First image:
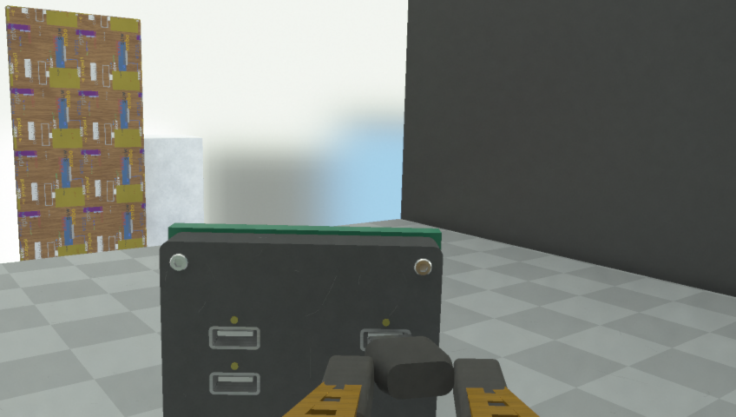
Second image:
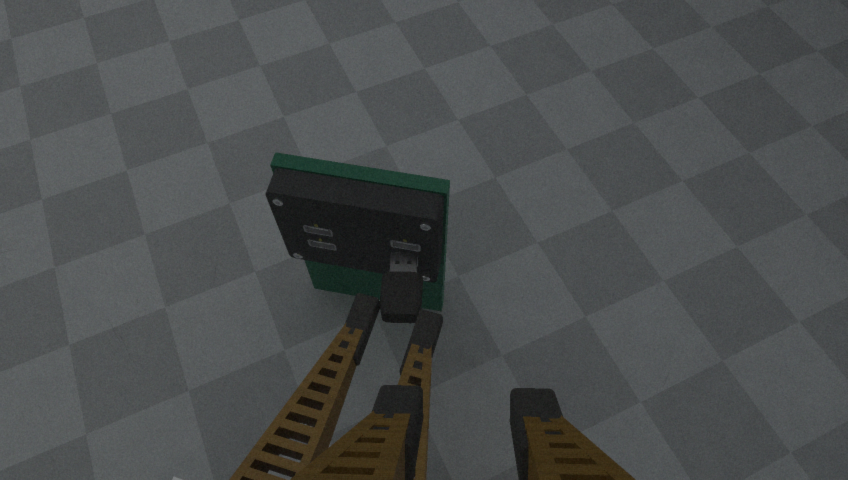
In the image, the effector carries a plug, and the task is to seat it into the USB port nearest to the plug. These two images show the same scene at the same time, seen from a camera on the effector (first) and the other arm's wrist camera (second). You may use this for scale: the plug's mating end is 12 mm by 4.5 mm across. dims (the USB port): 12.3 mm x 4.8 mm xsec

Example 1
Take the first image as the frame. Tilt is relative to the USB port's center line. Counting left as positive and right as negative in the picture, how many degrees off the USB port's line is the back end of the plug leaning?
-10°
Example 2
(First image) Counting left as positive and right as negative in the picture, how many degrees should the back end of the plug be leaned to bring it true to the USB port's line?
10°
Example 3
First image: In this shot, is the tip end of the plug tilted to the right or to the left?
It's tilted to the left.
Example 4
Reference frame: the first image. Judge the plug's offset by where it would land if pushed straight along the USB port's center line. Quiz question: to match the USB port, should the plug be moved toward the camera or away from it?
Away from it
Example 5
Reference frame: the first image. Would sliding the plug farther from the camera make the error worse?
No
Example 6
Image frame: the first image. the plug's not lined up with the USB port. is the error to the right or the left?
to the right
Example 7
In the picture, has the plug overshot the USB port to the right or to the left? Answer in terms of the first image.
It has overshot to the right.
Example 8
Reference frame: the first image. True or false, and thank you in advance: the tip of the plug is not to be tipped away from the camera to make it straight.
True
